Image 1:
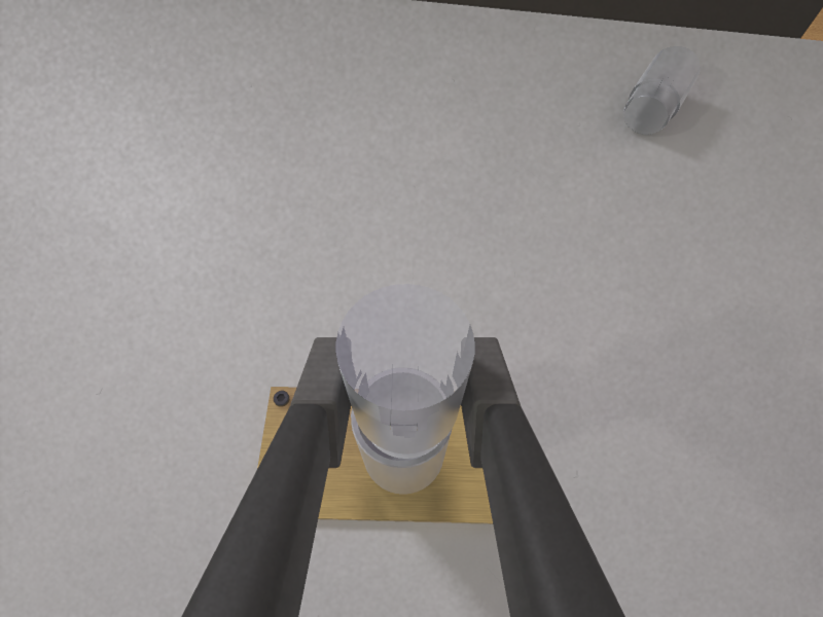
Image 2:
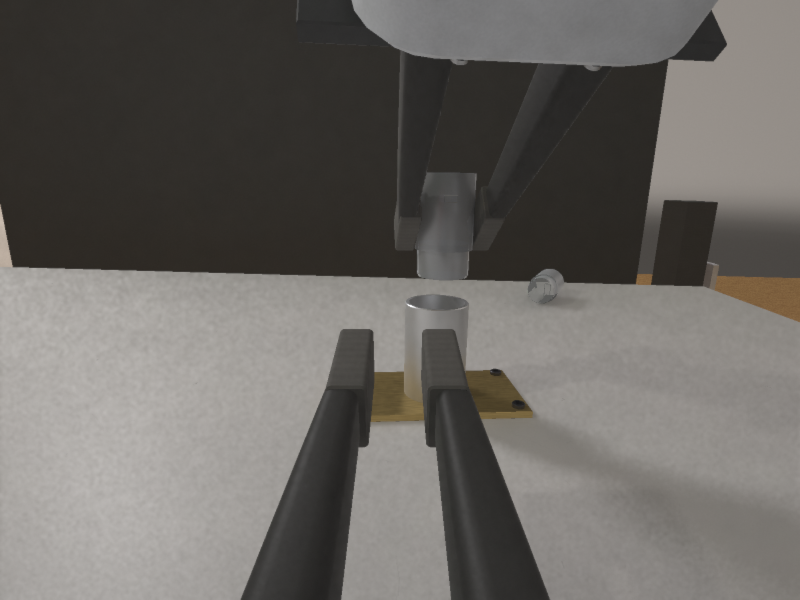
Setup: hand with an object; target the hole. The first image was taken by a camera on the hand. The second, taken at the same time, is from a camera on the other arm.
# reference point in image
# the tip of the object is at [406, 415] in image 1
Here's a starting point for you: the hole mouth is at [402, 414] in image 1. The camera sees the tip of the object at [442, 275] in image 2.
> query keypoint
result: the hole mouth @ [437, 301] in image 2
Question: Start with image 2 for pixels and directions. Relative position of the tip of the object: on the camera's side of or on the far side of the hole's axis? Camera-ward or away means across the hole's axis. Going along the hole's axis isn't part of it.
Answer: camera's side
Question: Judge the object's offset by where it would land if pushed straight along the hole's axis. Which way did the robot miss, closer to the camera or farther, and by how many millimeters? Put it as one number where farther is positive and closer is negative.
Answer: -4.1 mm
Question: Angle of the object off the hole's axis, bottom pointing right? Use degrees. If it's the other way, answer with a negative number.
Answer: 0
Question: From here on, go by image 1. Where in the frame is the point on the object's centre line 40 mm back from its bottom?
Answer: [405, 359]
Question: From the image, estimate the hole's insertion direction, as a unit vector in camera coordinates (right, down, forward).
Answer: [0.00, 0.49, 0.87]
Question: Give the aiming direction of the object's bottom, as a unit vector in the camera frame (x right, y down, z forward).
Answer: [0.00, 0.49, 0.87]
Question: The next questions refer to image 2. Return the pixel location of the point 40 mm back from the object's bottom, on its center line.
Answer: [445, 191]
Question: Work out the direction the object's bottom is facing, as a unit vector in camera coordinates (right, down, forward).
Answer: [-0.01, 0.97, 0.25]
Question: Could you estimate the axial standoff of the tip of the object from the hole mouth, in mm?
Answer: 14.4 mm
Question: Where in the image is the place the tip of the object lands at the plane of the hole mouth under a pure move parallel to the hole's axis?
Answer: [441, 304]
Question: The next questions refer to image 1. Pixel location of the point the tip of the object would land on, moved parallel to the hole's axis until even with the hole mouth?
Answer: [406, 428]
